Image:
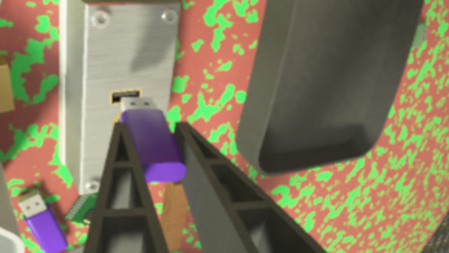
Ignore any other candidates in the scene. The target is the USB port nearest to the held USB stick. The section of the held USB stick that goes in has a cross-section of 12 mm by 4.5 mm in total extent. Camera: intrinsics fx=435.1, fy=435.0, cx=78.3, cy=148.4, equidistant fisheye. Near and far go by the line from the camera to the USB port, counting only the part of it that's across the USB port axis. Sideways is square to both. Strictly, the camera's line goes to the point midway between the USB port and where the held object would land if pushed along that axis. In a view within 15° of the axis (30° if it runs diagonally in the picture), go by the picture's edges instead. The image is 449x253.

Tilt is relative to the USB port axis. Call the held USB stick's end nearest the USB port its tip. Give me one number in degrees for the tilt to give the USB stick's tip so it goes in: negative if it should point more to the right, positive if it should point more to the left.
+10.9°
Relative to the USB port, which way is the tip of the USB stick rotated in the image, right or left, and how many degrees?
Right, 10.9 degrees
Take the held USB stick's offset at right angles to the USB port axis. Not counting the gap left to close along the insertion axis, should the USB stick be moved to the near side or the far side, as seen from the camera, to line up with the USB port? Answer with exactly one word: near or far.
far
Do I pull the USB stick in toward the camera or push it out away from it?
Push it out away from the camera, 2.7 mm.
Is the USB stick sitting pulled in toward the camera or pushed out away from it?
Pulled in toward the camera, 2.7 mm.
